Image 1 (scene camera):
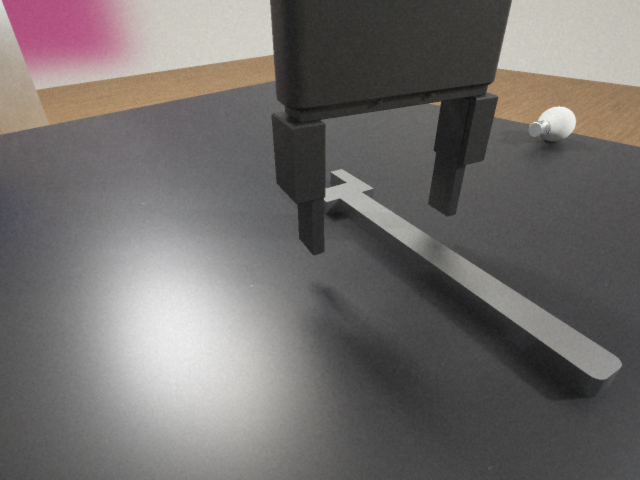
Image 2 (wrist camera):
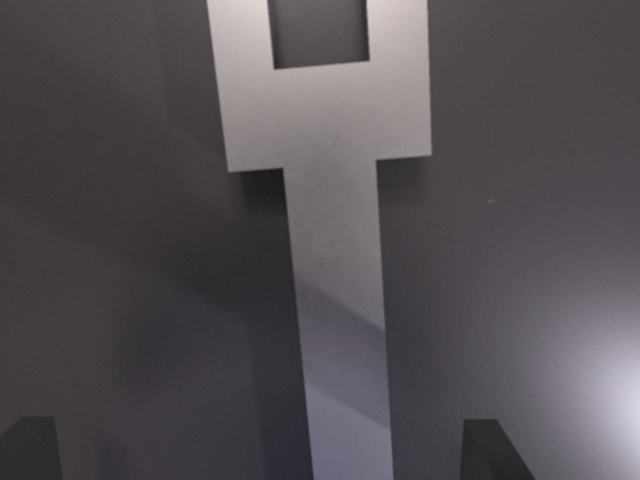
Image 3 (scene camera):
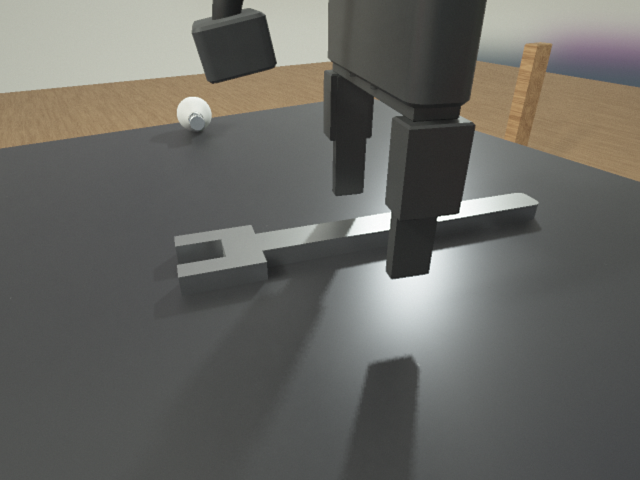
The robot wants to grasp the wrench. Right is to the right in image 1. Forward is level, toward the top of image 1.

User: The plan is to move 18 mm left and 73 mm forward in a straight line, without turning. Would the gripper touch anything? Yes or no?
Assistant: No
